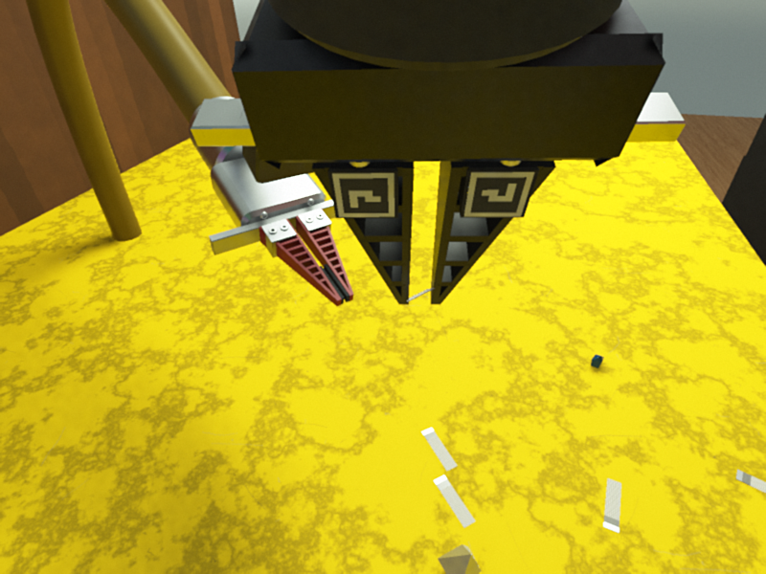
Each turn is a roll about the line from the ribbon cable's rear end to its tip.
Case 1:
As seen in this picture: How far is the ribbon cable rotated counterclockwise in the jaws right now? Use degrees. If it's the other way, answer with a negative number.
27
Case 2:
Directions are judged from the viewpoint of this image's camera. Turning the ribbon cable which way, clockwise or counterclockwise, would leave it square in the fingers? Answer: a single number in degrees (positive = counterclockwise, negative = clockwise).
-27
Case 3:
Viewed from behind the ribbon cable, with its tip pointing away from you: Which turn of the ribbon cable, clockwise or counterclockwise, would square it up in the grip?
Clockwise
